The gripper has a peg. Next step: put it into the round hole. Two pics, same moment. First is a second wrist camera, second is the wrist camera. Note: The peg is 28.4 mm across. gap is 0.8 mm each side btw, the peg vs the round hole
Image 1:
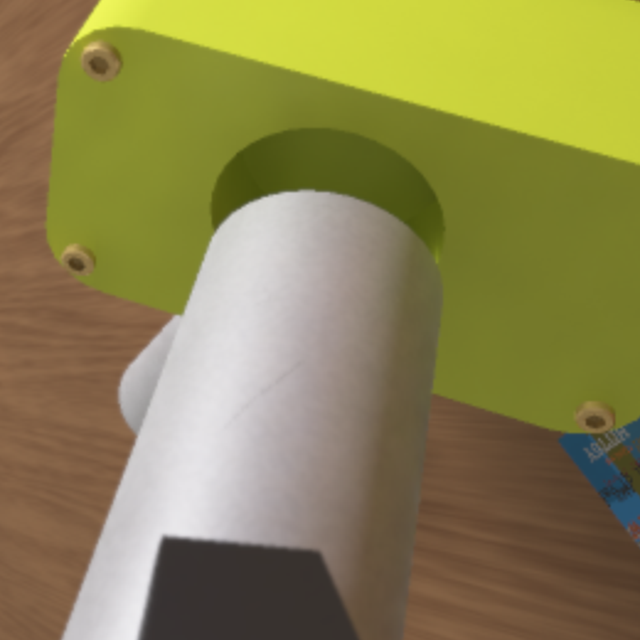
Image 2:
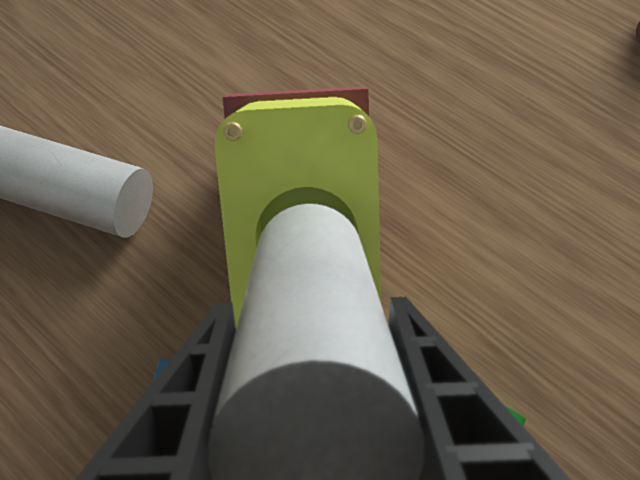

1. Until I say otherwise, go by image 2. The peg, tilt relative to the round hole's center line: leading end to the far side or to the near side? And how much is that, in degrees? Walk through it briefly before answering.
Leading end at (309, 255)
50 mm back along its center line: (312, 342)
If it were straight, that would be at (311, 341)
The difference has a component of 1.3 px to the far side
At about 4.89 px/mm, that's 1.3 / 4.89 = 0.3 mm
Its rear end leans asin(0.3 / 50) = 0° that way
So: 0 degrees
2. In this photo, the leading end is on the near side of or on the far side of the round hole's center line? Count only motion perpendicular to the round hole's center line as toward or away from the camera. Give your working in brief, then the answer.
Image 2: leading end at (309, 255), round hole at (307, 237)
Image 1: leading end at (320, 286), round hole at (324, 225)
Let g be the gap along the axis, d the offset away from image 2's camera, and s the offset to the right in image 2
s ≈ 0.6 mm
In image 2 it looks 4.7 mm out along the axis: 0.29 g + 0.96 d - 0.01 s = 4.7
In image 1 it looks 7.1 mm out along the axis: 0.64 g + 0.06 d - 0.77 s = 7.1
Solving: g = 11.7 mm, d = 1.4 mm
So: Far side
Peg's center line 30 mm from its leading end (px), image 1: (271, 485)
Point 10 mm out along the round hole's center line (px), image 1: (310, 276)
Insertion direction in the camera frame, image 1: [0.29, -0.64, 0.71]
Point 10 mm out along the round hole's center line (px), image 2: (307, 248)
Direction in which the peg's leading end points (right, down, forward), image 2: [-0.03, -0.30, 0.95]
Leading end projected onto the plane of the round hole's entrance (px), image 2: (309, 242)
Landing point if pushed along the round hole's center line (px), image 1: (335, 225)
